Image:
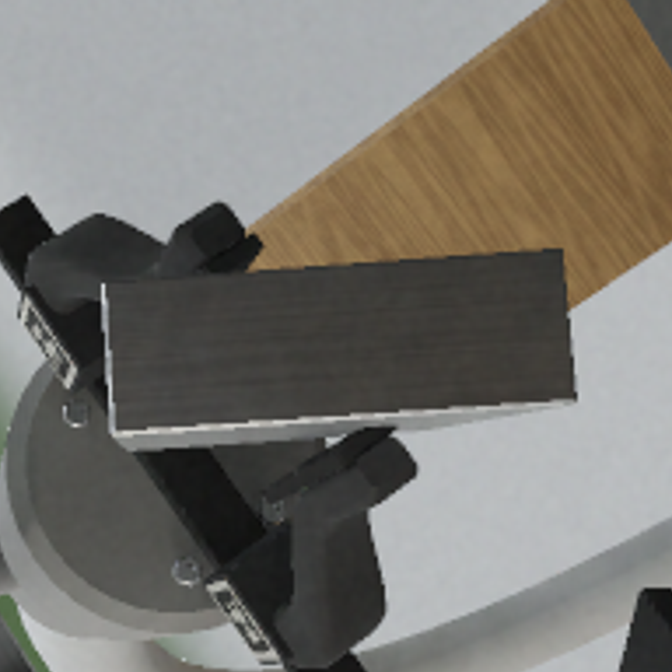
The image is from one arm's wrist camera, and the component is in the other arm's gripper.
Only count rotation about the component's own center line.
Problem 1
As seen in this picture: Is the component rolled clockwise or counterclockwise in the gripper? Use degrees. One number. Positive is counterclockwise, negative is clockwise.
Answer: -31

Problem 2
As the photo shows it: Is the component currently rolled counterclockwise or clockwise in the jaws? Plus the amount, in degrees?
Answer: 31° clockwise

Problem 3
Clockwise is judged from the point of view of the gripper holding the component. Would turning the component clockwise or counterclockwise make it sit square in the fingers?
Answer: Clockwise
